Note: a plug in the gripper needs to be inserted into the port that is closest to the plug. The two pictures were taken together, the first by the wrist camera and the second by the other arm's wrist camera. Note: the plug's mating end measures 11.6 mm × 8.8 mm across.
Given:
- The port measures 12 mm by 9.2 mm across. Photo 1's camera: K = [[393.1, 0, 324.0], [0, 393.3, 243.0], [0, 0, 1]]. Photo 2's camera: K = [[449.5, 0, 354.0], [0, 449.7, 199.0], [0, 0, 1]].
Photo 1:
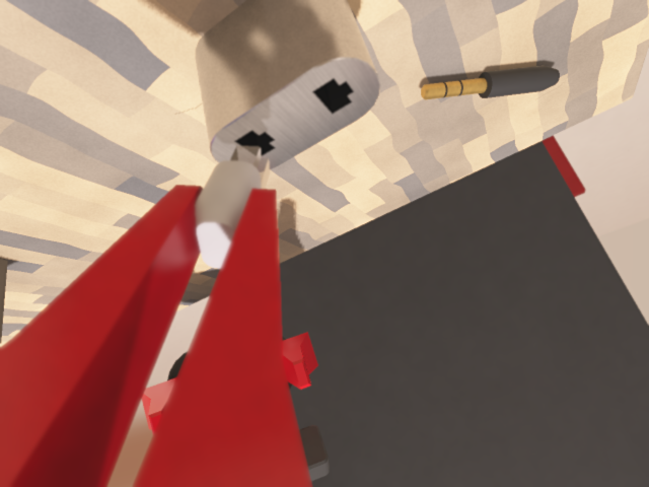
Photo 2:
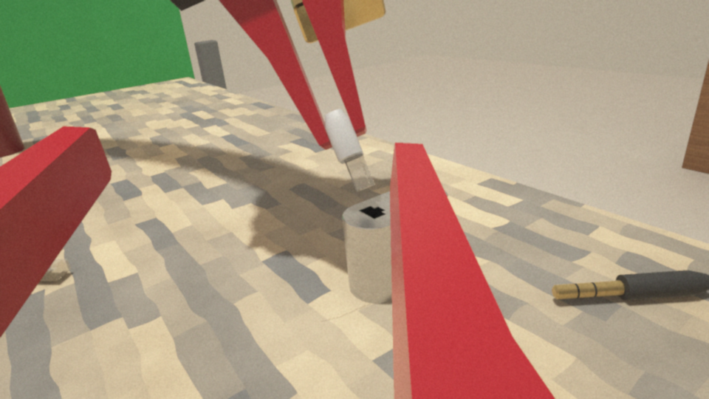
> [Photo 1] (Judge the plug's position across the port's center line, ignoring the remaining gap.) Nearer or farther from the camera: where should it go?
farther
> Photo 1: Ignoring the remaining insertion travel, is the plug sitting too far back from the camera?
No.
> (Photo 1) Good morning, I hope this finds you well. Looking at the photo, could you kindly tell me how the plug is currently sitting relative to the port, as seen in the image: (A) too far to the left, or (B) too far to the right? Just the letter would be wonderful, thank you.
A
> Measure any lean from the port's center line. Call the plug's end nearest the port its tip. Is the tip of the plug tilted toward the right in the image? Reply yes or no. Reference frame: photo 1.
yes
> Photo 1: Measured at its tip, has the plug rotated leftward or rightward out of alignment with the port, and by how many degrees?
Rightward, 15.8°
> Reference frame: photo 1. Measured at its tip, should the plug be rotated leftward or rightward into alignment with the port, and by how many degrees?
Leftward, 15.8°
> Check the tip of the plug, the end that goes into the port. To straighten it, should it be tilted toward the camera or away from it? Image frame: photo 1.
Toward the camera
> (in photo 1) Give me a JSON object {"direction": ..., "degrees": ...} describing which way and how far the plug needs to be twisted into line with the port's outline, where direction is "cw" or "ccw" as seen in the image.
{"direction": "ccw", "degrees": 33.9}
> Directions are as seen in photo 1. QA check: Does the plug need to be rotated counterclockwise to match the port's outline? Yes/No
Yes
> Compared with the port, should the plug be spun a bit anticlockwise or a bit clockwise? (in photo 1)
anticlockwise
